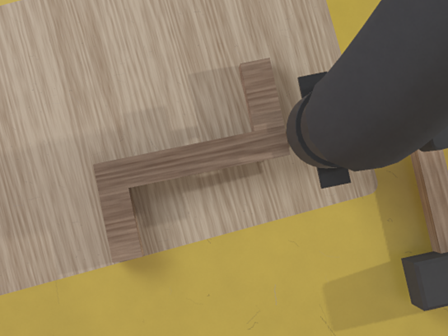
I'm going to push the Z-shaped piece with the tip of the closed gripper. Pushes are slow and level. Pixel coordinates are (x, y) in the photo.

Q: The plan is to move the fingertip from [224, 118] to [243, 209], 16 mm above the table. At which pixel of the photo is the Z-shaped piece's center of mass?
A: [191, 159]

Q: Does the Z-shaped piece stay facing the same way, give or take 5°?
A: No.
